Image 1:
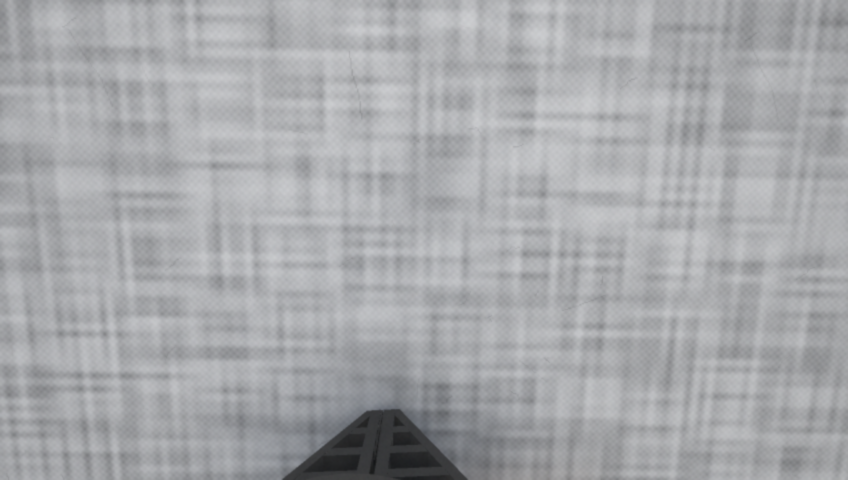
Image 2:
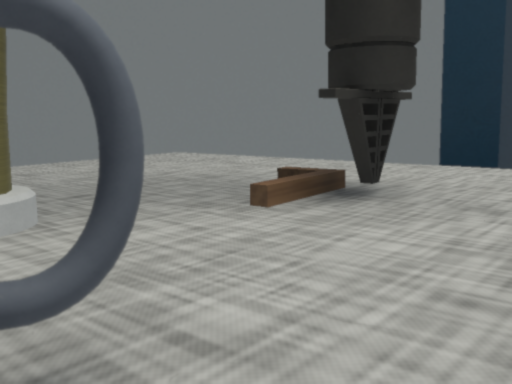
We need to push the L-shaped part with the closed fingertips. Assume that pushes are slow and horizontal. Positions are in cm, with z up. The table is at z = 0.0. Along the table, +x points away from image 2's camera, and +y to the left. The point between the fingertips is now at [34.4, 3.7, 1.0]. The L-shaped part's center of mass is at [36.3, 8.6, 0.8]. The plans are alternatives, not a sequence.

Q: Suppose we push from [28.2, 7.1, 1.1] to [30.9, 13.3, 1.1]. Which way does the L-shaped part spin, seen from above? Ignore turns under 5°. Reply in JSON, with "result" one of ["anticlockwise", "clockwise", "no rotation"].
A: {"result": "clockwise"}

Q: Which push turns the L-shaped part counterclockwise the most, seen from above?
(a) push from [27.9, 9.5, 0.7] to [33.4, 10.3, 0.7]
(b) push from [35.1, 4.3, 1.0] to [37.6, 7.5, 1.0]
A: (b)

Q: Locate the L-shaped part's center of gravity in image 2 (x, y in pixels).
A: [302, 183]

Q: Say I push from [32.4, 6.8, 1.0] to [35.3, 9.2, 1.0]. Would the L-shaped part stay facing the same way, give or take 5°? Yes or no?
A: No

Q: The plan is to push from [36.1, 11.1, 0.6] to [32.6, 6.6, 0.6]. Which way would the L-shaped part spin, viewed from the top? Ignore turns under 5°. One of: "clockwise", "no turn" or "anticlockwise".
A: anticlockwise

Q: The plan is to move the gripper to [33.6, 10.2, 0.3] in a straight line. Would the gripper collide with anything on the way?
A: Yes

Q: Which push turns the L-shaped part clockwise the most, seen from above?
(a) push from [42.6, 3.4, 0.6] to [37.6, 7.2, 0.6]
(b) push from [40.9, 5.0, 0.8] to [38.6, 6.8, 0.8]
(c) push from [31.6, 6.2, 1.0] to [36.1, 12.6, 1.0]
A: (c)

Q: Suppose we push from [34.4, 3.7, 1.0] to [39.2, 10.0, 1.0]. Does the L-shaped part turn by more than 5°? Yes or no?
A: Yes

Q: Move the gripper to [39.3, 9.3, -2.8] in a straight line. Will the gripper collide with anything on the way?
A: Yes.

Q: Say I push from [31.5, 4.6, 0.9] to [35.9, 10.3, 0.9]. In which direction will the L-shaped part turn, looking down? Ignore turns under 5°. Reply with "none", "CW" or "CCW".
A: CW

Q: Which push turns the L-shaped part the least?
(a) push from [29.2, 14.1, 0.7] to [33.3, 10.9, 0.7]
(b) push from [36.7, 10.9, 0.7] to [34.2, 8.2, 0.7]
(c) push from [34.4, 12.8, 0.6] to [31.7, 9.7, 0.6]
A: (a)
